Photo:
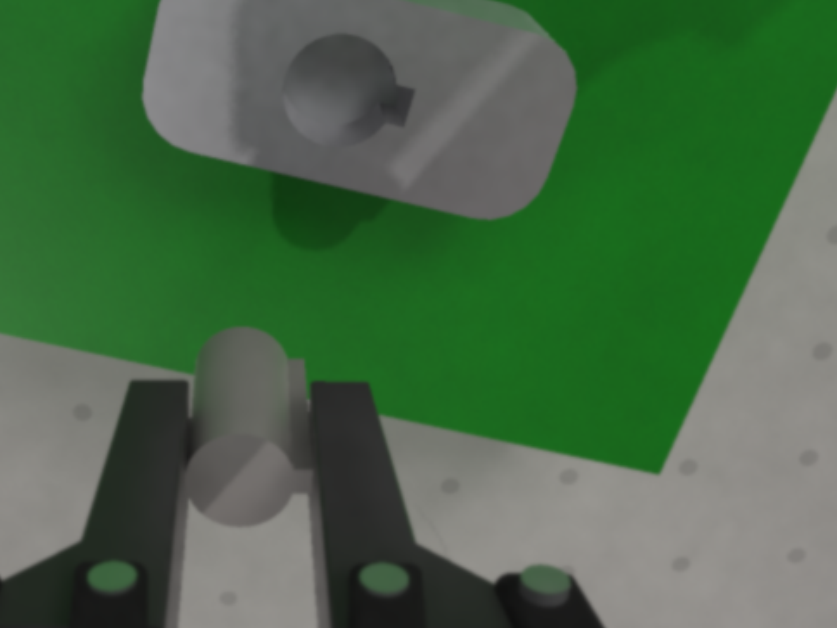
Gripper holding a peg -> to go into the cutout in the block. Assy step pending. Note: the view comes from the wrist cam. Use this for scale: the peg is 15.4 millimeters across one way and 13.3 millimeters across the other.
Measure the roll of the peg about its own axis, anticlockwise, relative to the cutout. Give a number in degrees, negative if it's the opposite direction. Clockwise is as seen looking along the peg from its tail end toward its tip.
13

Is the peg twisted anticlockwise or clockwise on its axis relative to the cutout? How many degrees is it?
13° anticlockwise

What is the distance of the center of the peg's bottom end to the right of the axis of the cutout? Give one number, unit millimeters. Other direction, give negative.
-15.9

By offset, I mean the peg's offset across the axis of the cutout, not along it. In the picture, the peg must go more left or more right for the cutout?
More right

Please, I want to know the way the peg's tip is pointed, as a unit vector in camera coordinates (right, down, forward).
[0.00, -0.46, 0.89]

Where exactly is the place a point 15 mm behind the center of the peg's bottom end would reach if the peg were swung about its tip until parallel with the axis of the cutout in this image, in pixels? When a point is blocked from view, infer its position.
x=240, y=421

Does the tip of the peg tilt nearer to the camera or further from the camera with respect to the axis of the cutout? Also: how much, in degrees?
0°

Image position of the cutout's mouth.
x=339, y=91

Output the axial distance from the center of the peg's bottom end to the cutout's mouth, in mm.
6.6

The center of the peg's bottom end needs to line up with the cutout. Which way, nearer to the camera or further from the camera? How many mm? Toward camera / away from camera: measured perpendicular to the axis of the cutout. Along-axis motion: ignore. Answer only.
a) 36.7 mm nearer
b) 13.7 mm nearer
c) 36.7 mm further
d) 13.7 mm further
a

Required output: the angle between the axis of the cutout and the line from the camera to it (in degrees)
15

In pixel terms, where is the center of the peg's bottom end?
x=241, y=369

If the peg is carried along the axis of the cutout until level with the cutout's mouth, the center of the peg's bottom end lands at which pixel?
x=242, y=348
